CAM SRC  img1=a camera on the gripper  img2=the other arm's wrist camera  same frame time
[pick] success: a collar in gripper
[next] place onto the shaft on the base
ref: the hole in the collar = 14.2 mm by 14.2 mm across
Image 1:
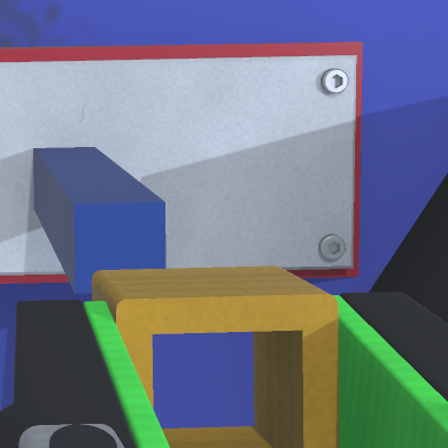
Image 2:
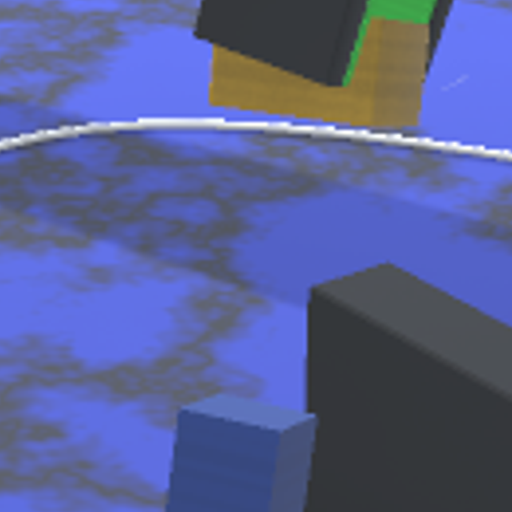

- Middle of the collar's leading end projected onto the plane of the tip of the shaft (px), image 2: (272,416)
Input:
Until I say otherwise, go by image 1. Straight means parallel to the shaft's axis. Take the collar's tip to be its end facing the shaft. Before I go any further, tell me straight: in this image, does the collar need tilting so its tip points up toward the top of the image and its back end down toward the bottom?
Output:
Yes
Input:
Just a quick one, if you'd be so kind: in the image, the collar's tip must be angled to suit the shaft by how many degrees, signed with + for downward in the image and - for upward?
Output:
-3°
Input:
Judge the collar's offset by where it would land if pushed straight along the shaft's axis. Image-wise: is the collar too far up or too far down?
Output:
Too far down
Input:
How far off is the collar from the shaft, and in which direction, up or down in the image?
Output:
3.2 mm down
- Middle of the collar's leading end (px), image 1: (188,363)
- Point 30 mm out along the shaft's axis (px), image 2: (282,179)
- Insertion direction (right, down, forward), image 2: [-0.17, 0.95, 0.25]
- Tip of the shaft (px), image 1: (120,248)
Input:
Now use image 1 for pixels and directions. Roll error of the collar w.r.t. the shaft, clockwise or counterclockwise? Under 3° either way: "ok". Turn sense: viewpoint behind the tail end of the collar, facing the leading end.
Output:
ok
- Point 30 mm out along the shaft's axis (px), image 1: (169,309)
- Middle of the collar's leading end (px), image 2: (315,116)
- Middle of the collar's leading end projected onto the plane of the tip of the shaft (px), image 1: (120,268)
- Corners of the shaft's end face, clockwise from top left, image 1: (74,203), (165,202), (165,291), (74,293)
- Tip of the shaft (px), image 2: (249,411)
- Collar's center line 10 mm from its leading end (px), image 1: (218,396)
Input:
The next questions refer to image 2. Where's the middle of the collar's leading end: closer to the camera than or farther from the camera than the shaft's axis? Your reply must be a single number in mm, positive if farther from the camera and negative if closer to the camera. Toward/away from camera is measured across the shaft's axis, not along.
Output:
-1.1
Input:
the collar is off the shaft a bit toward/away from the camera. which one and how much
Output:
toward, 1.1 mm
